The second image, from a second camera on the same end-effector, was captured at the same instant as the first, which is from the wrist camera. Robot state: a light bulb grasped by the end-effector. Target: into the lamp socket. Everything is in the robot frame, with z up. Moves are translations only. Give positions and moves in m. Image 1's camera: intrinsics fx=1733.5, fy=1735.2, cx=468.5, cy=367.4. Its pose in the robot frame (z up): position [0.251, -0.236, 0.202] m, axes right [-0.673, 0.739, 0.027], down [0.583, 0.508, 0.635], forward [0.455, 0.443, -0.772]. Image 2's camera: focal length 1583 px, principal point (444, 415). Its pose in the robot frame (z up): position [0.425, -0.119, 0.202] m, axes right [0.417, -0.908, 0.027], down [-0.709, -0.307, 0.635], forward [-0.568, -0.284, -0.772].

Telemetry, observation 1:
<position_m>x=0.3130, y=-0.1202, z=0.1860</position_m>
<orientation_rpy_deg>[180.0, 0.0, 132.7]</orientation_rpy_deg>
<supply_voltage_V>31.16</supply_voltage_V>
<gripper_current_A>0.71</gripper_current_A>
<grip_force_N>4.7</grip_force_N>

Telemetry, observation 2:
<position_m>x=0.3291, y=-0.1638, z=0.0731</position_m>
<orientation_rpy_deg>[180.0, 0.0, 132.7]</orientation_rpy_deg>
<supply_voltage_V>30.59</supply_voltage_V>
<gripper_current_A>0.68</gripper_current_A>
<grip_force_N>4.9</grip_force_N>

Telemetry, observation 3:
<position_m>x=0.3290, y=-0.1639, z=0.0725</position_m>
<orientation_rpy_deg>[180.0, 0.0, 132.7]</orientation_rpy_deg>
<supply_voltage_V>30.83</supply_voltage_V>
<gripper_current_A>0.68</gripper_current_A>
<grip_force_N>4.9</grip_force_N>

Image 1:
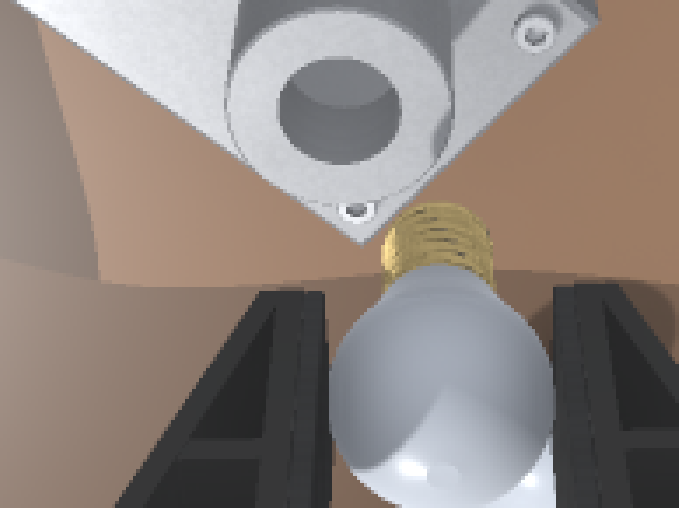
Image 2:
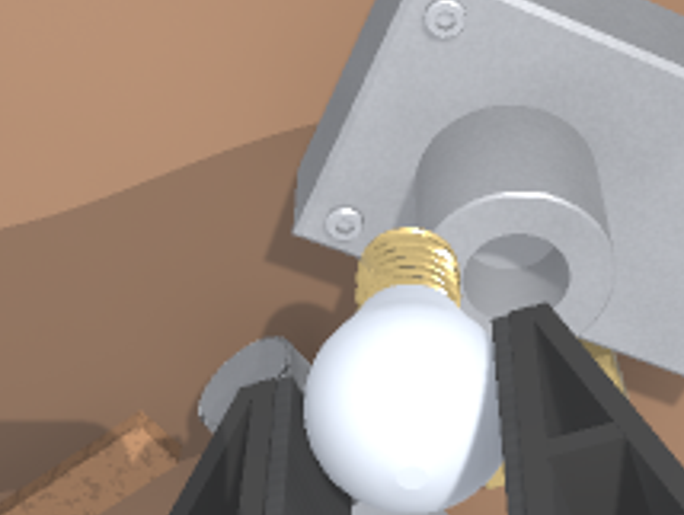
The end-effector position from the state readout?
x=0.3290, y=-0.1639, z=0.0725
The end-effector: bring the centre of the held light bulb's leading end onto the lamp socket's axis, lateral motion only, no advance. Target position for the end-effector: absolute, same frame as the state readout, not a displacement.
x=0.3275, y=-0.1792, z=0.0725
